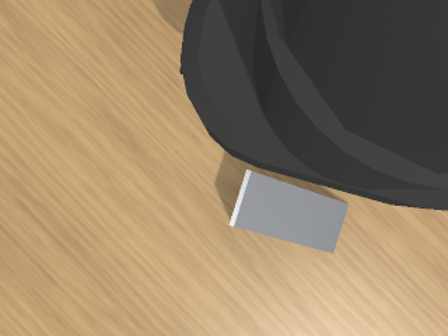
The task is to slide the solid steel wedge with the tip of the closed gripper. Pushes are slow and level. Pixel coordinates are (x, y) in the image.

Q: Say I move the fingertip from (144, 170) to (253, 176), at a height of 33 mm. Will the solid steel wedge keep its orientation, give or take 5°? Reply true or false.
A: false
